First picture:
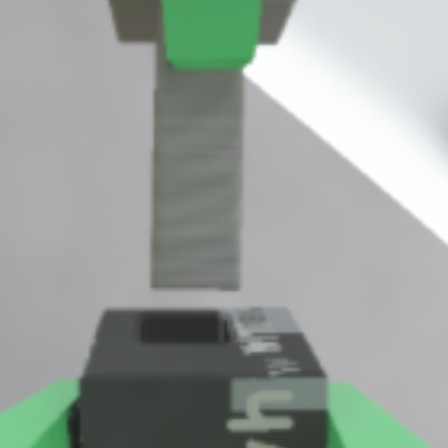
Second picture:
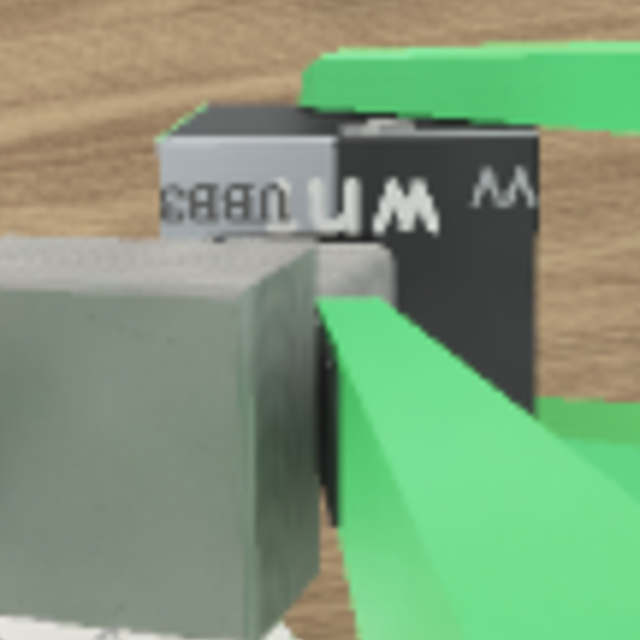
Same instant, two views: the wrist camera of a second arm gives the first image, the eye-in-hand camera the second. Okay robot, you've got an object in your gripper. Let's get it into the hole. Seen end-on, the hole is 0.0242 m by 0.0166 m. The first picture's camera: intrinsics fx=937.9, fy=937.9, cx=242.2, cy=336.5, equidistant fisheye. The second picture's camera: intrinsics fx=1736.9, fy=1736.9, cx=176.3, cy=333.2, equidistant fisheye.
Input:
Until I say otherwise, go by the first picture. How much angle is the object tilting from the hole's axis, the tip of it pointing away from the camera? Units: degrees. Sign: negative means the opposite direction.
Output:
-11
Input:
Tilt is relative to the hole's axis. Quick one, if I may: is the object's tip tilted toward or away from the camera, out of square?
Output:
Toward
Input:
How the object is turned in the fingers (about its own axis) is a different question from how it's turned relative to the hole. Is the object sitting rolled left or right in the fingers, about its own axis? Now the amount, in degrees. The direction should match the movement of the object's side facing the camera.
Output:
0 degrees
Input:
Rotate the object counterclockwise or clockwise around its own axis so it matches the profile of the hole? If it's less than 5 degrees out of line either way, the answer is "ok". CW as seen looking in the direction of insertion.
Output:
ok
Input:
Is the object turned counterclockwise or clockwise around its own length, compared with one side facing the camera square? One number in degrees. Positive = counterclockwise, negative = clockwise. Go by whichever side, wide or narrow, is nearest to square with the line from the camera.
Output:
1
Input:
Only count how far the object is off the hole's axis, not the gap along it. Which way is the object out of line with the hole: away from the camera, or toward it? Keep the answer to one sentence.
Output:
It is out of line toward the camera.
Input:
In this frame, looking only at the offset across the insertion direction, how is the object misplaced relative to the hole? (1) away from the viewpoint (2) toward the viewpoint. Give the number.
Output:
2
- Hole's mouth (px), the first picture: [184, 326]
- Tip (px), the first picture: [194, 289]
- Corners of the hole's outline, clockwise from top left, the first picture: [141, 312], [226, 312], [233, 342], [136, 342]
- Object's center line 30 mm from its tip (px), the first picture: [197, 124]
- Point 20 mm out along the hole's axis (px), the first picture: [184, 218]
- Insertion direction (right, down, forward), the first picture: [-0.01, 0.97, 0.24]
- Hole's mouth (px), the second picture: [291, 302]
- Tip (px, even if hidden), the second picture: [305, 301]
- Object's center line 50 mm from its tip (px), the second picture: [162, 401]
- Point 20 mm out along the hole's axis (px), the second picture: [273, 339]
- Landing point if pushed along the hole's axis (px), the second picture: [310, 288]
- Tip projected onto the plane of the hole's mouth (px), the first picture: [194, 329]
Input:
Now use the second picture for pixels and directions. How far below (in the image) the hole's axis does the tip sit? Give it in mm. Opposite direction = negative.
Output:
-1.9
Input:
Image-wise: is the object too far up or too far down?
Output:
Too far up
